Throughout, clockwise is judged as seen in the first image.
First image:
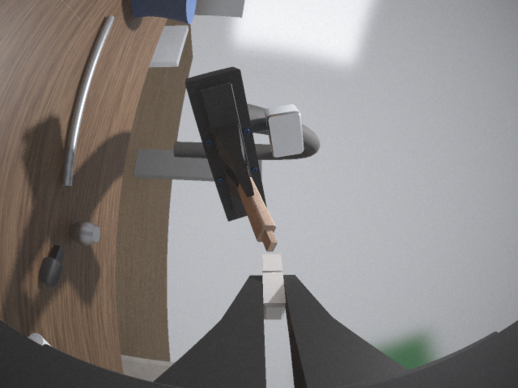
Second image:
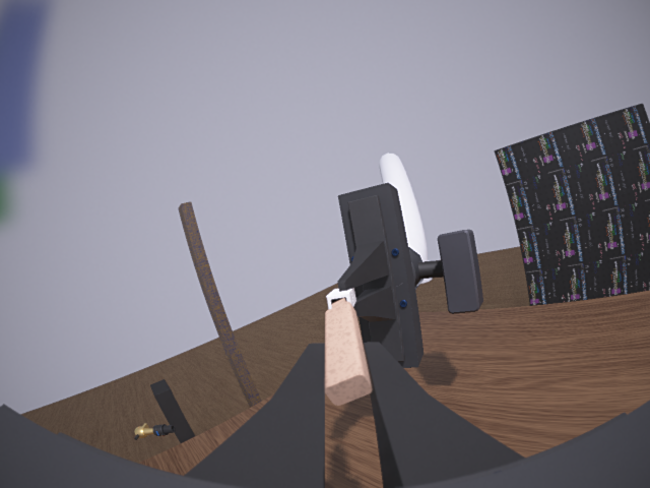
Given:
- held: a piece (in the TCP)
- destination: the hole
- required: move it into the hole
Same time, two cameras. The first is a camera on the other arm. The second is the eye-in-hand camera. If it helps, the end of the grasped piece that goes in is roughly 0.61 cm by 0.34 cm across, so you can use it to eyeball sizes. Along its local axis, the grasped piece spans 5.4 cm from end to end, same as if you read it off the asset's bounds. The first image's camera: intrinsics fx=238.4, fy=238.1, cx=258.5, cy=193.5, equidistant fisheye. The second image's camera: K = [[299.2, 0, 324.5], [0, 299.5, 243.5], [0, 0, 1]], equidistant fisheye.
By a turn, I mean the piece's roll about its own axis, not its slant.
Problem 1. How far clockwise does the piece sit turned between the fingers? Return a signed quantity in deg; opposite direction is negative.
+28
